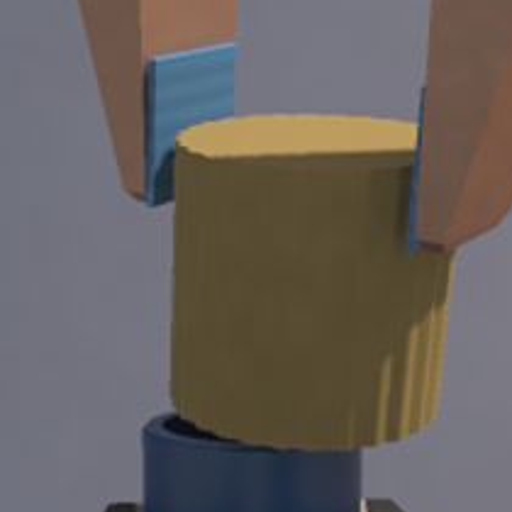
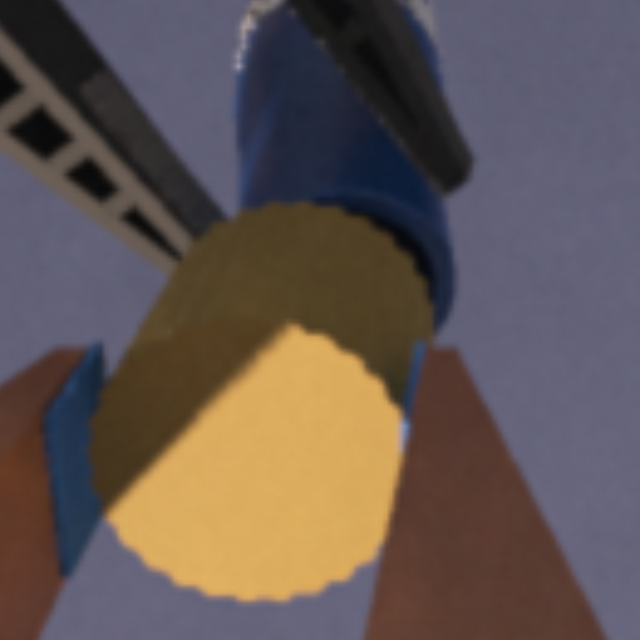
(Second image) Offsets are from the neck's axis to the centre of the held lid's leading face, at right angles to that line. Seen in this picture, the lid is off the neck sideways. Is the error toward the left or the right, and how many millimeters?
Toward the left, 5.2 mm
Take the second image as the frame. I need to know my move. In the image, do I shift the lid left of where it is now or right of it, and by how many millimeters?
Right of it, 5.2 mm
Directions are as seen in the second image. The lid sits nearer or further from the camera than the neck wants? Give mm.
Further, 3.2 mm.
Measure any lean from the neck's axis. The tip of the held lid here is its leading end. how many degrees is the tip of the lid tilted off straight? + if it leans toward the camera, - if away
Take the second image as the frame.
-7°
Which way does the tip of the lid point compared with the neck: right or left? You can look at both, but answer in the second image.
Right
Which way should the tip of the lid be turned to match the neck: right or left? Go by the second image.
Left
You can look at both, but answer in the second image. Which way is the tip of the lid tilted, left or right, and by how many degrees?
Right, 8 degrees
